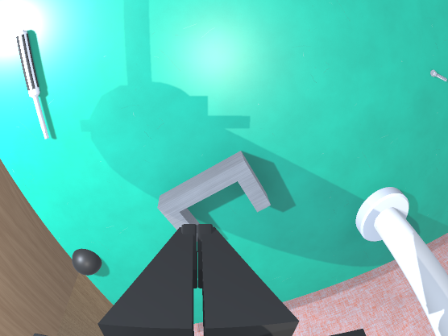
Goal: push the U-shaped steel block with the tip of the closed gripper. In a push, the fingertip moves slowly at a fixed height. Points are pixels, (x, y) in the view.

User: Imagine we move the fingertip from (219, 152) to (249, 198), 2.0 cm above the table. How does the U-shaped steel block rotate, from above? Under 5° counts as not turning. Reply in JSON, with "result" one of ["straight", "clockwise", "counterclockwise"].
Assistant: {"result": "clockwise"}

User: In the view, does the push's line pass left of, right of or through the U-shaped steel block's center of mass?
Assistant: Right of it

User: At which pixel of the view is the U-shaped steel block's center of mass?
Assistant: (210, 195)

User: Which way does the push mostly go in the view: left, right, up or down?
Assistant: down
